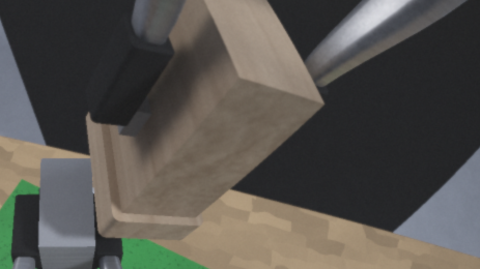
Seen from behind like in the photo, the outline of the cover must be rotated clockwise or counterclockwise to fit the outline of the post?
clockwise
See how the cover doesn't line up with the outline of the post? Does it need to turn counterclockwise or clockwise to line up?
clockwise
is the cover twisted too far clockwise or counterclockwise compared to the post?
counterclockwise
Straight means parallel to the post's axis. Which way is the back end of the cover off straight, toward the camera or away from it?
Away from the camera, by 3°.
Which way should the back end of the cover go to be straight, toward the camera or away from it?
Toward the camera, by 3°.
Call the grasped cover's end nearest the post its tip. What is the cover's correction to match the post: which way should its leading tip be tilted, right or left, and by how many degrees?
Right, 16 degrees
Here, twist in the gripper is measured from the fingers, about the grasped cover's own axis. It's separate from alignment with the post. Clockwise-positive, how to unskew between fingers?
-3°
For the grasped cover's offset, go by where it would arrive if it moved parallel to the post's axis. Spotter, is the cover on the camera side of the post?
No
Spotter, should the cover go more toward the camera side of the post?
Yes
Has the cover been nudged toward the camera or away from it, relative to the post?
Away from it
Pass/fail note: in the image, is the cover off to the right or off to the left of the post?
Off to the right
